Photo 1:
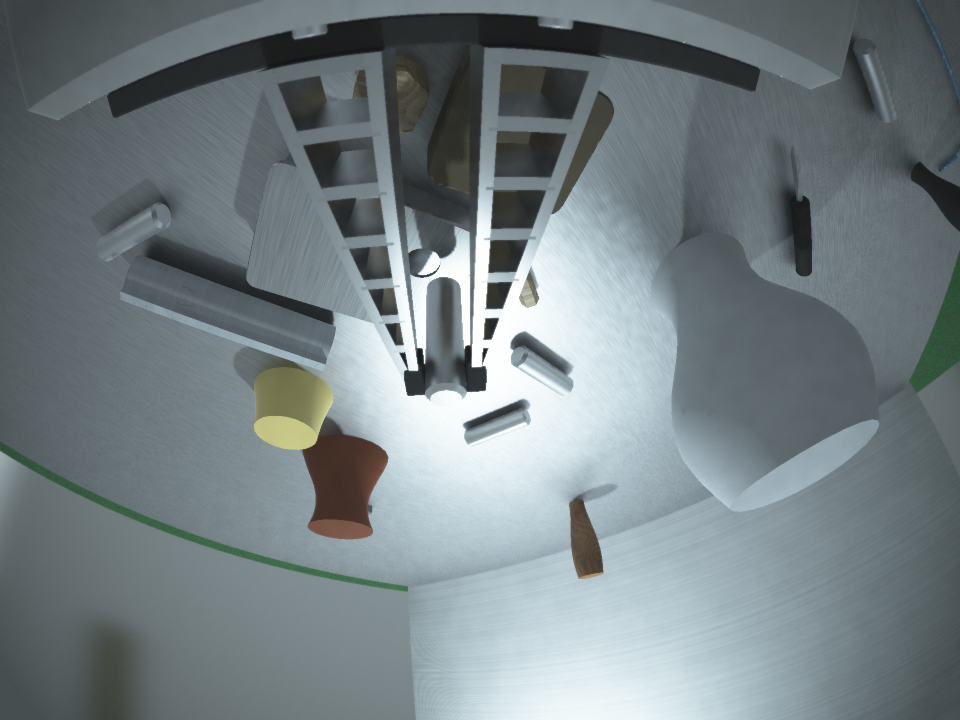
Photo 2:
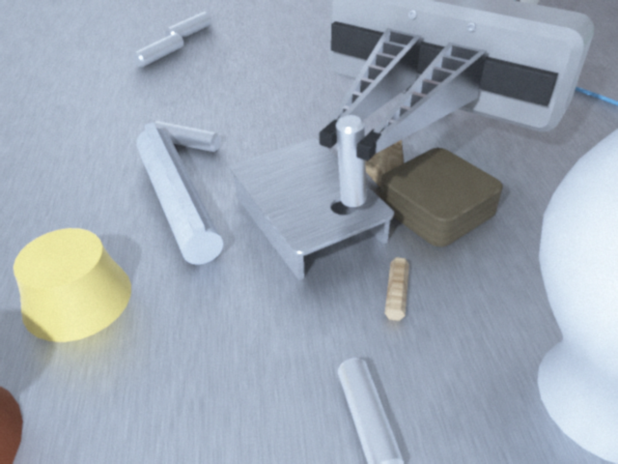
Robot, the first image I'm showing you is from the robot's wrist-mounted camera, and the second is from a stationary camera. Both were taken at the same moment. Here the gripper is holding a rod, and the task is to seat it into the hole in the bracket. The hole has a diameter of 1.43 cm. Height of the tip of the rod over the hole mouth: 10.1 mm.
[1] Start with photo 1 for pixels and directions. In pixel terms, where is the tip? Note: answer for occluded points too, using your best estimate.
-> (443, 286)
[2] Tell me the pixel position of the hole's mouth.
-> (422, 263)
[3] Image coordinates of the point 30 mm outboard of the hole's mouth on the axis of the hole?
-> (421, 315)
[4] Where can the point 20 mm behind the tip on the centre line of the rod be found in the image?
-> (444, 326)
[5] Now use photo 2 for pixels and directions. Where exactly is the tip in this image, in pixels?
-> (353, 200)
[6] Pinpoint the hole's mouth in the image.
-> (343, 206)
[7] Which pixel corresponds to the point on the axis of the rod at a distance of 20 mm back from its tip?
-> (352, 170)
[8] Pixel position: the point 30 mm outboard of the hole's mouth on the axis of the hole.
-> (344, 160)
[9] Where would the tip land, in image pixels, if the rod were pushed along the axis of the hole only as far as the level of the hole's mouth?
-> (353, 215)
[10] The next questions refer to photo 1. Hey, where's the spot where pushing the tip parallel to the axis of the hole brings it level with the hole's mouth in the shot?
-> (442, 270)
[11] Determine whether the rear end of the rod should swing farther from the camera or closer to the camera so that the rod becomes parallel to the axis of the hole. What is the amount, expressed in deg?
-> 5 deg closer
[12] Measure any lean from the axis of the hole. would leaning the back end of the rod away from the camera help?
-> no
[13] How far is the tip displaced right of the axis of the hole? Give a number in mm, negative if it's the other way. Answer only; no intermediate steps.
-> 8.1
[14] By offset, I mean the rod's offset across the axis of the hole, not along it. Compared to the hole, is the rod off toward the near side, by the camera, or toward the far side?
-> Toward the far side, 3.6 mm.
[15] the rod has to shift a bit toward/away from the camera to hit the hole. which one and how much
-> toward, 3.6 mm
